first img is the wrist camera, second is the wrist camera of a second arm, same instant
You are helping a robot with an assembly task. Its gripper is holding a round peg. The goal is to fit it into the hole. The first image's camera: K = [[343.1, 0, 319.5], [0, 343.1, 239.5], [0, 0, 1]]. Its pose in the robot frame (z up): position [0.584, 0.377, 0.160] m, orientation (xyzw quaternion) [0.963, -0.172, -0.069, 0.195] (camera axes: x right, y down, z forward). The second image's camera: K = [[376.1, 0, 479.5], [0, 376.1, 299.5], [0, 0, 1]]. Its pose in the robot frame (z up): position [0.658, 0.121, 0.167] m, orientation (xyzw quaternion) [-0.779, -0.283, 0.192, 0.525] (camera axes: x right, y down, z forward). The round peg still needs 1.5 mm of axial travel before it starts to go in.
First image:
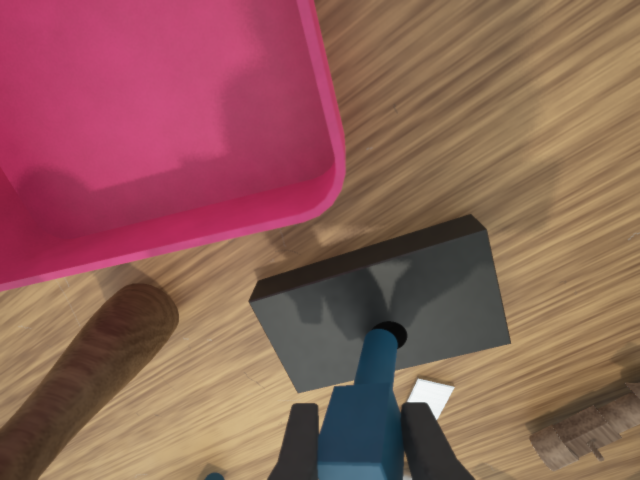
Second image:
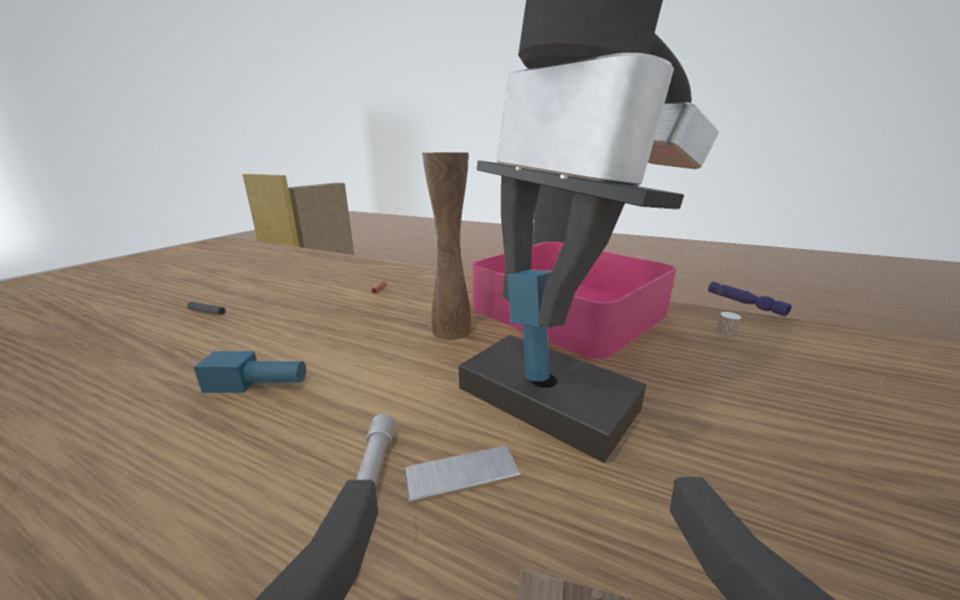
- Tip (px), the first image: (380, 342)
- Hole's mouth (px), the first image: (388, 336)
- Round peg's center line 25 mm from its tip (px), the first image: (372, 388)
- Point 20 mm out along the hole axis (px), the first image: (394, 373)
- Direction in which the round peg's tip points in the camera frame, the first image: [0.27, -0.37, 0.89]
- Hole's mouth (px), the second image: (544, 380)
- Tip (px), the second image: (537, 376)
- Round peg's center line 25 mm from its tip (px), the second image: (535, 334)
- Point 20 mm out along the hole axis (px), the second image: (546, 349)
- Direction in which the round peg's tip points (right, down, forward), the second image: [0.08, 0.98, 0.19]
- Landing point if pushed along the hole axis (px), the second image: (537, 378)
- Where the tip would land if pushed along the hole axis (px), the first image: (380, 340)
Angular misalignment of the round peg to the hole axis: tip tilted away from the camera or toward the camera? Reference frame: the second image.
Toward
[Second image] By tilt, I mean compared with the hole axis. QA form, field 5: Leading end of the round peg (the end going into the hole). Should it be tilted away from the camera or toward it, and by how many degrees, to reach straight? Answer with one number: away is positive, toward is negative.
9.8°
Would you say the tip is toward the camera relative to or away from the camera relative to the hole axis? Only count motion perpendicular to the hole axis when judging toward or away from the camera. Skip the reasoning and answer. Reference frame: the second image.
Away
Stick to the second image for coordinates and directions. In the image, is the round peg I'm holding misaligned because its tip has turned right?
Yes
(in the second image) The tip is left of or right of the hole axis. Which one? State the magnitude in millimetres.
3.7 mm left
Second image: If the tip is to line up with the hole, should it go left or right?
Right
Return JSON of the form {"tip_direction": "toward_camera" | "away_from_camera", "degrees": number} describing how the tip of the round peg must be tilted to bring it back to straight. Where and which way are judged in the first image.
{"tip_direction": "toward_camera", "degrees": 3.5}
